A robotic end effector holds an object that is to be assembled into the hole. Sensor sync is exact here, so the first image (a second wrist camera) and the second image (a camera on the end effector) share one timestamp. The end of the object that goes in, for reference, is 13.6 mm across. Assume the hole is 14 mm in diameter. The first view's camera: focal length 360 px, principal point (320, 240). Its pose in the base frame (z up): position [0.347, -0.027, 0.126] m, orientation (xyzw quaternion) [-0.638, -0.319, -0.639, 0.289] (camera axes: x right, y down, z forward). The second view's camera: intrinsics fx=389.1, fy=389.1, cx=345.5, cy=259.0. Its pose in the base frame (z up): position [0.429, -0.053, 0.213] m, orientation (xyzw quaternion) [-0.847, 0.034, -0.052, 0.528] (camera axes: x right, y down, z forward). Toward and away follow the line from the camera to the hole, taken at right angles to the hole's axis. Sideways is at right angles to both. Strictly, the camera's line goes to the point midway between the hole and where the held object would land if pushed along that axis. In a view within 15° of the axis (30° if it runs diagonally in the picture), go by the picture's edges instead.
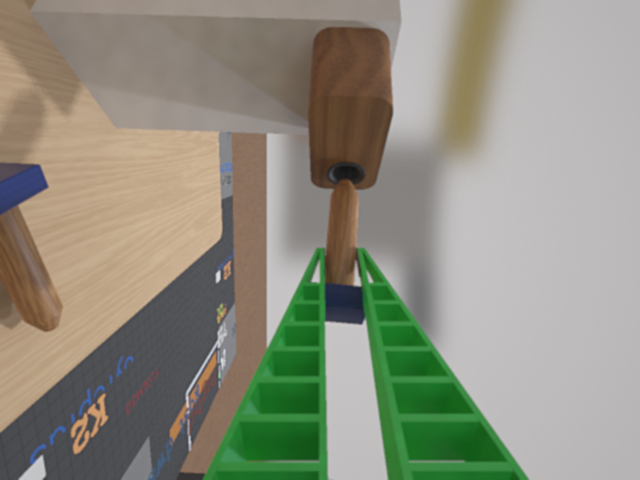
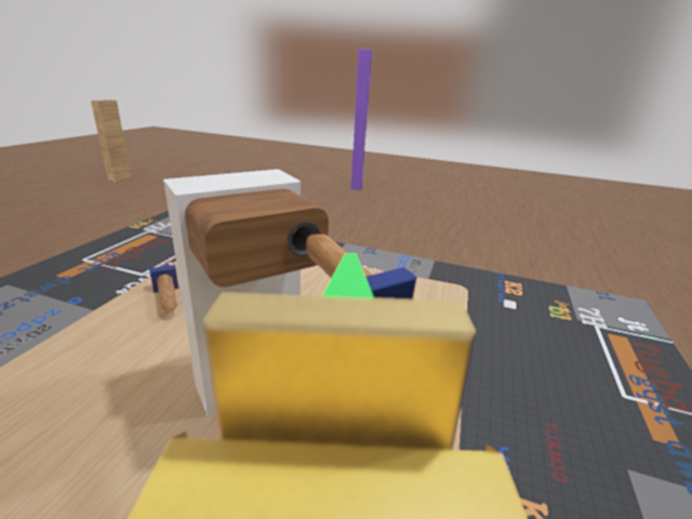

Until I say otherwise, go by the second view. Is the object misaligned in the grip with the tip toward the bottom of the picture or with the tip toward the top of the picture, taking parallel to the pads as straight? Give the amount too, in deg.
5 degrees up
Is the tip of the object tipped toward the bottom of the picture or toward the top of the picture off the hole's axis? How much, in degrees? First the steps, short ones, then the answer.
Tip at (312, 240)
20 mm back along its center line: (330, 257)
If it were straight, that would be at (332, 255)
The difference has a component of 2.6 px toward the bottom of the picture
At about 2.12 px/mm, that's 2.6 / 2.12 = 1.2 mm
Its back end leans asin(1.2 / 20) = 3° that way, so its tip points toward the top of the picture
Final answer: 3 degrees up
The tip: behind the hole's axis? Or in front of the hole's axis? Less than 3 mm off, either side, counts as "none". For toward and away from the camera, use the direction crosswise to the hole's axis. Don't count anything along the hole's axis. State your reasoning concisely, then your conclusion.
The second view: tip at (312, 240), hole at (304, 239)
The first view: tip at (345, 183), hole at (345, 175)
Let g be the gap along the axis, d the offset away from the second view's camera, and s the offset downward in the second view
s ≈ -2.0 mm
In the second view it looks 3.2 mm out along the axis: 0.58 g + 0.82 d + 0.01 s = 3.2
In the first view it looks 3.7 mm out along the axis: 0.82 g + 0.4 d - 0.41 s = 3.7
Solving: g = 2.4 mm, d = 2.2 mm
Final answer: none
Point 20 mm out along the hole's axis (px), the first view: (345, 211)
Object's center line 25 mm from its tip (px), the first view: (342, 227)
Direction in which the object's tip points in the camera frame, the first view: [0.09, -0.89, 0.45]
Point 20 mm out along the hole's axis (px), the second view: (324, 254)
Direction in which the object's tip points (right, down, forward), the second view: [-0.50, -0.44, 0.74]
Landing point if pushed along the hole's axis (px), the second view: (309, 238)
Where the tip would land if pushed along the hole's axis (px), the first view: (345, 178)
